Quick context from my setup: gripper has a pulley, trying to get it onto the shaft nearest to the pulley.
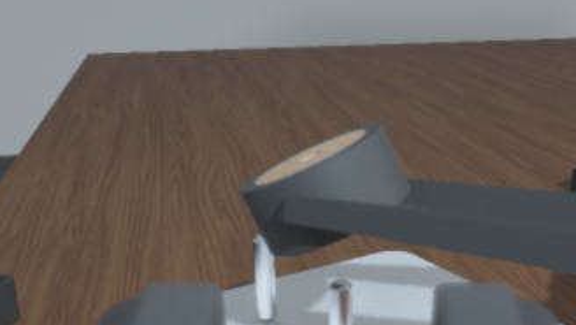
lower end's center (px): (340, 221)
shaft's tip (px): (340, 281)
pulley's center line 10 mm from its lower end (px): (324, 187)
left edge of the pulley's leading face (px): (271, 252)
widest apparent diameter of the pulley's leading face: 153 px
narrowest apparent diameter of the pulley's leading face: 33 px
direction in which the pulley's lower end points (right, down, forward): [0.41, 0.87, 0.27]
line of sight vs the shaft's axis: 67°
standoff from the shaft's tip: 16 mm
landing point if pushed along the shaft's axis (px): (341, 278)
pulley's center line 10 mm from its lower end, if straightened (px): (340, 184)

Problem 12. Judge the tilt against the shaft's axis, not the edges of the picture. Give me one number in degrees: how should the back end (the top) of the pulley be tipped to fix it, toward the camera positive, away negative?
+5°

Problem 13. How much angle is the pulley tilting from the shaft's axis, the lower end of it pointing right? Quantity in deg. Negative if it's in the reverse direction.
24

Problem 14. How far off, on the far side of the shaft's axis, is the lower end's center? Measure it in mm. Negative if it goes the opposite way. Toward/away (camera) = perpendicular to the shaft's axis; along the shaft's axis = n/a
2
